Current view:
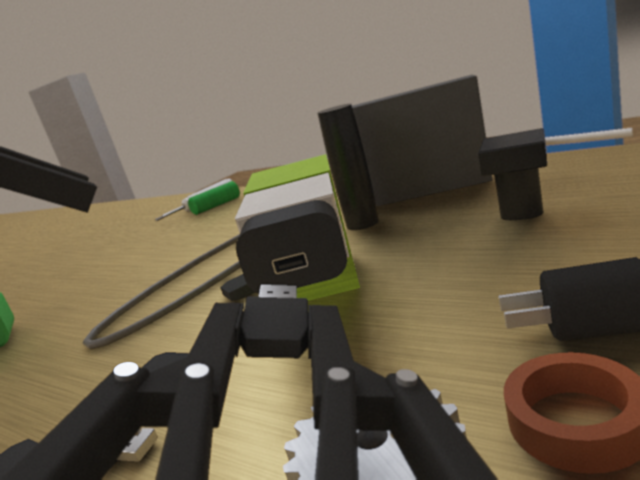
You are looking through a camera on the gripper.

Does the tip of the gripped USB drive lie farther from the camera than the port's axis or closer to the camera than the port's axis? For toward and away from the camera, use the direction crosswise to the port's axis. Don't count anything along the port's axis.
Closer
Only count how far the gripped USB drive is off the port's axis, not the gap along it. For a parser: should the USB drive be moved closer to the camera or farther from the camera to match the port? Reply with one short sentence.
It should be moved farther from the camera.
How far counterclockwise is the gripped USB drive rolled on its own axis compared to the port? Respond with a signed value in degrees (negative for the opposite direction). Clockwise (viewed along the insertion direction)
-17.7
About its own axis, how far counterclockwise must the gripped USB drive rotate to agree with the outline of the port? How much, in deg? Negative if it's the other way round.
17.7
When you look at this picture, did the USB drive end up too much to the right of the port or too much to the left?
left
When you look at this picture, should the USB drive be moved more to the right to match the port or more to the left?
right
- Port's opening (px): [290, 263]
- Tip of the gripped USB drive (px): [278, 291]
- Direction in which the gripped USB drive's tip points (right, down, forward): [-0.04, -0.33, 0.94]
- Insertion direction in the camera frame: [-0.03, -0.33, 0.94]
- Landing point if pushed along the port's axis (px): [282, 258]
